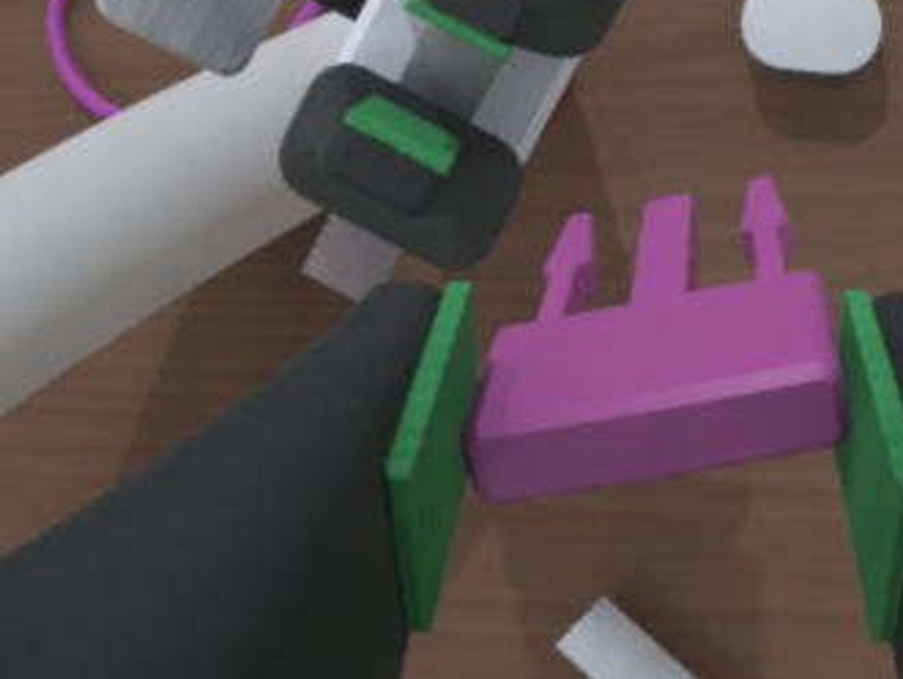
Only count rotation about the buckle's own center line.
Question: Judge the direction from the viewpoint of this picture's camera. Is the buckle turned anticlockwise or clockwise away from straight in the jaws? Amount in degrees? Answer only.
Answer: 14 degrees anticlockwise
